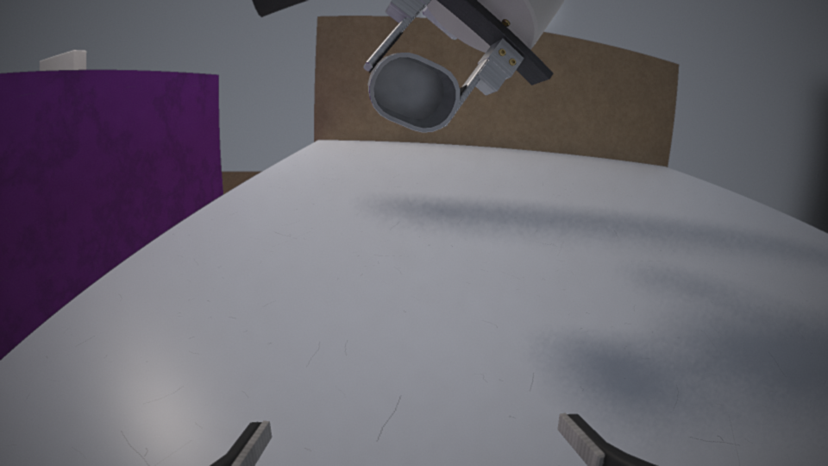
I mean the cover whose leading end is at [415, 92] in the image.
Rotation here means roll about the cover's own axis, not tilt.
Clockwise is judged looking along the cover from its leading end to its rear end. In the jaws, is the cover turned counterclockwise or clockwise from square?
Counterclockwise
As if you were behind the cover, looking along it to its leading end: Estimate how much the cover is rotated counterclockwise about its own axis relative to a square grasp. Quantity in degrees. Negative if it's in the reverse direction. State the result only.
-15
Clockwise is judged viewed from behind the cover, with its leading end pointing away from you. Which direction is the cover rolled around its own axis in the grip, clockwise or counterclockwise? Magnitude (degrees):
Clockwise, 15°
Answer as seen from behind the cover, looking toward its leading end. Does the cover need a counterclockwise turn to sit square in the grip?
Yes
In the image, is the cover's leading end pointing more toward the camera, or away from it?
Toward
